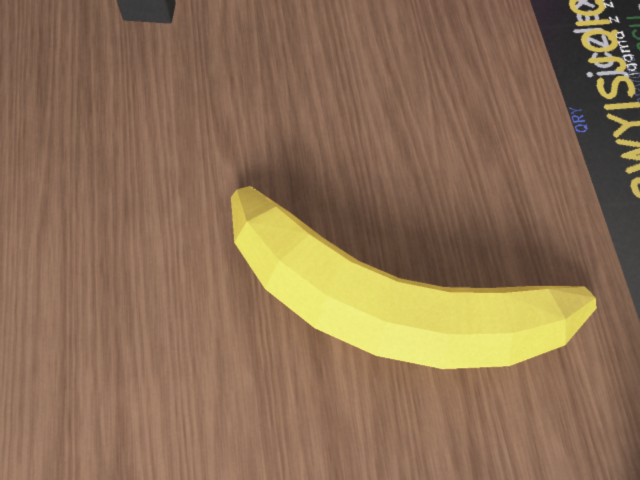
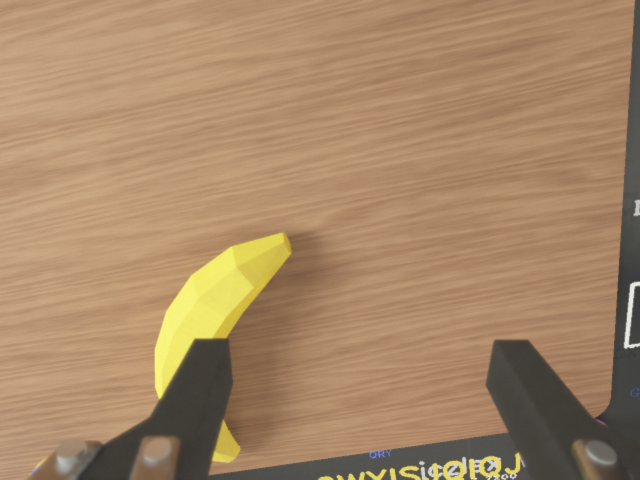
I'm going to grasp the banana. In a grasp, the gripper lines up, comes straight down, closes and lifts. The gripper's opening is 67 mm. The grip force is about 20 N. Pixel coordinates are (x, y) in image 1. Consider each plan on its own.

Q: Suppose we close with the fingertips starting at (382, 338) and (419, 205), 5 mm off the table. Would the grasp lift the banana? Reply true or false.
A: false

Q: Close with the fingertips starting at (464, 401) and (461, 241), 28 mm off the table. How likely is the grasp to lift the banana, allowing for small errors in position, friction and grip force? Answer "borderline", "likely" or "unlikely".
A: borderline

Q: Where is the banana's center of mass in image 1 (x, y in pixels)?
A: (393, 296)

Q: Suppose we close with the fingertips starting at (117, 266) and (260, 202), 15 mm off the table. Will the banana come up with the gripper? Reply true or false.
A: false

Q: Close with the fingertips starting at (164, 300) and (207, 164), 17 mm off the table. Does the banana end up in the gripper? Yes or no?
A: No
